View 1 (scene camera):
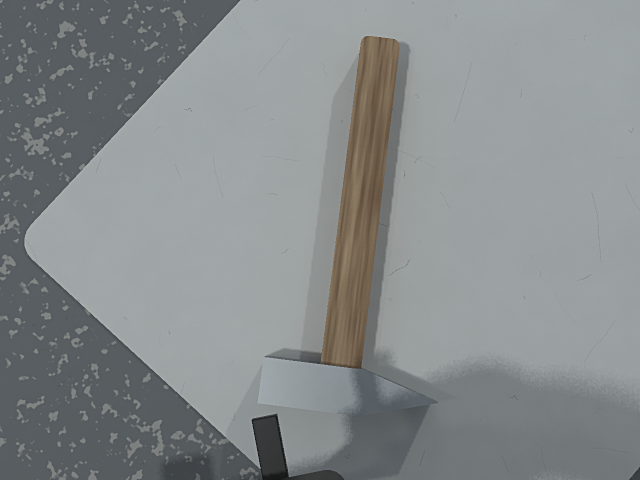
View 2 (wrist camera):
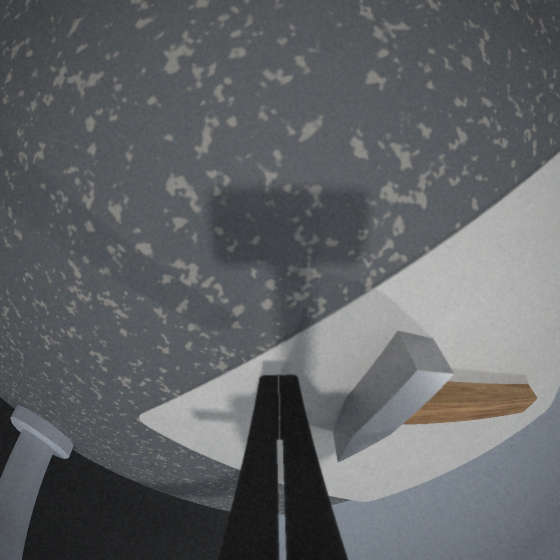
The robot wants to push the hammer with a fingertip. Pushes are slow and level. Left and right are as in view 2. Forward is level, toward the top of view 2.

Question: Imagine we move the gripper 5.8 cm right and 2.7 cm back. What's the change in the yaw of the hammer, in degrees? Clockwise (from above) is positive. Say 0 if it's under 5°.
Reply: 0

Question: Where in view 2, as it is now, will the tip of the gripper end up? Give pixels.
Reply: [389, 401]

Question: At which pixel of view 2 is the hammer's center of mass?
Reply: [399, 402]

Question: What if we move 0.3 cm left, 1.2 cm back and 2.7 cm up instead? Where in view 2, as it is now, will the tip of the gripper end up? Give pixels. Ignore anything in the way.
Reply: [271, 446]
